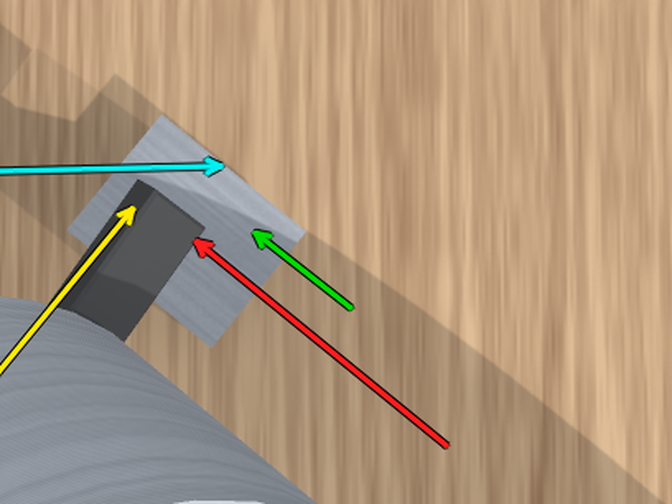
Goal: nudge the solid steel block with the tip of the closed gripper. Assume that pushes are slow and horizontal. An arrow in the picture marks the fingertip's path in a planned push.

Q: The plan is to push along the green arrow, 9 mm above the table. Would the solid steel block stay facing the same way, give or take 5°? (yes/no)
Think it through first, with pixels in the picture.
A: The push goes from [350, 307] to [255, 233].
In the picture, it goes mostly left.
The center of mass is at [185, 235].
The push's line passes above the center of mass.
Pushing left, above the center of mass, turns it counterclockwise.
Answer: no
